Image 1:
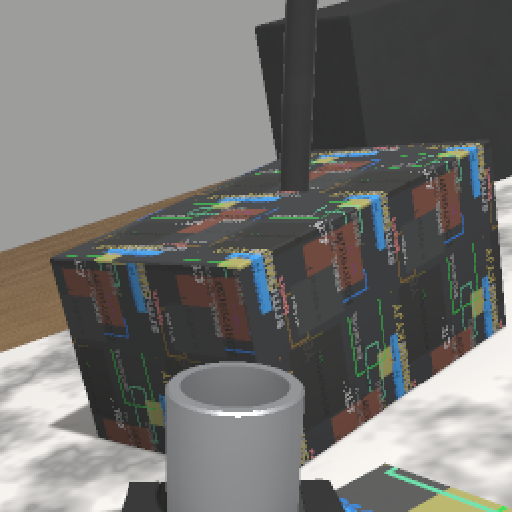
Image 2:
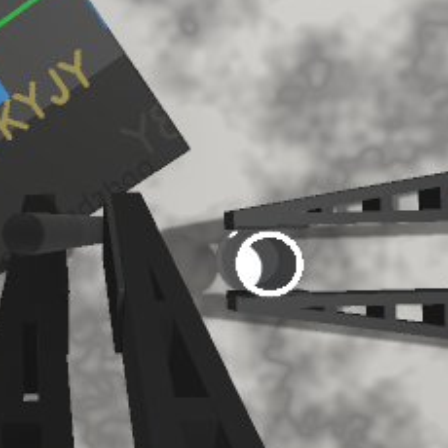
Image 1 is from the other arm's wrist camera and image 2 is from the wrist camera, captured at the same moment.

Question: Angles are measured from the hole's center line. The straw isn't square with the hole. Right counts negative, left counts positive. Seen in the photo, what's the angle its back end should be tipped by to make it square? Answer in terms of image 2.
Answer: -7°

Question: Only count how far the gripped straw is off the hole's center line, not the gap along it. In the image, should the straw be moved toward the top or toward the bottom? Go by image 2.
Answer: Bottom

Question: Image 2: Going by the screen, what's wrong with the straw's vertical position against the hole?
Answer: It's high

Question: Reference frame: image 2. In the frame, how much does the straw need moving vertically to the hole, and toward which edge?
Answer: 9.9 mm, toward the bottom edge

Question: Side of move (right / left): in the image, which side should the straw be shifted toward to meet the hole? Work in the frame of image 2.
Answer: Right
